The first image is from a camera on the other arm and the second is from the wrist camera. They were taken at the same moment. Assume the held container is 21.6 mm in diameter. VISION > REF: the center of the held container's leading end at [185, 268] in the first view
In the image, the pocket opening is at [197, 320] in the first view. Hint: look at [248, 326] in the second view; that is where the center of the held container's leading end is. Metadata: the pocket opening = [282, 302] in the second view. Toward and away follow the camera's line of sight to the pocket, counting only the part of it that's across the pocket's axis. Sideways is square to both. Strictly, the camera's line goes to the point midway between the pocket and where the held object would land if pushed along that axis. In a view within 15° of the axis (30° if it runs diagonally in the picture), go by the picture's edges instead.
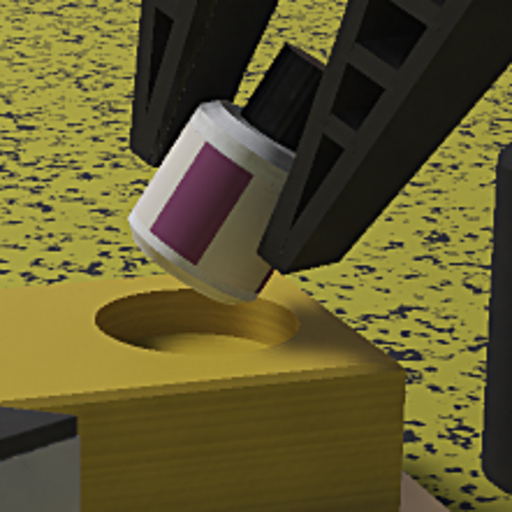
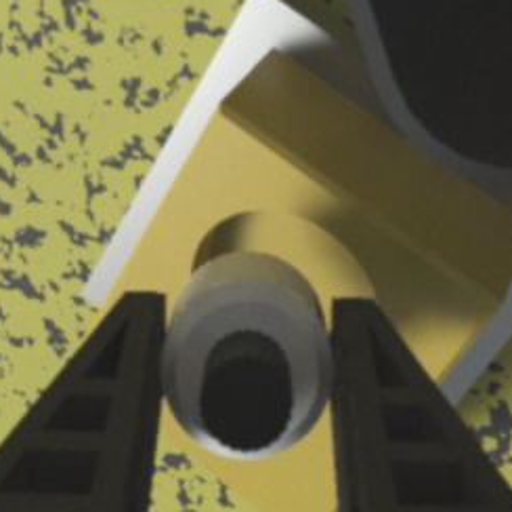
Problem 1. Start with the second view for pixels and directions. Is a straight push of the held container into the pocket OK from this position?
No. Tilt the held container's back end 8 deg left and 30 deg away from the camera, pivoting on its leading end. Then guide it straight in.
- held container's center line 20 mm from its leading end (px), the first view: [260, 151]
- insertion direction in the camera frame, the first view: [-0.02, 0.98, 0.17]
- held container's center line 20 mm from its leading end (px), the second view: [247, 367]
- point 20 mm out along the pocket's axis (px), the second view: [227, 385]
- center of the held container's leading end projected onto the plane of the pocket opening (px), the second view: [267, 299]
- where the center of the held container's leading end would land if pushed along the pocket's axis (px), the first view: [183, 316]

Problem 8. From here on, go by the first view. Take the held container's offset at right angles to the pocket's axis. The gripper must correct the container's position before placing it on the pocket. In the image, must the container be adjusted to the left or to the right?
To the right
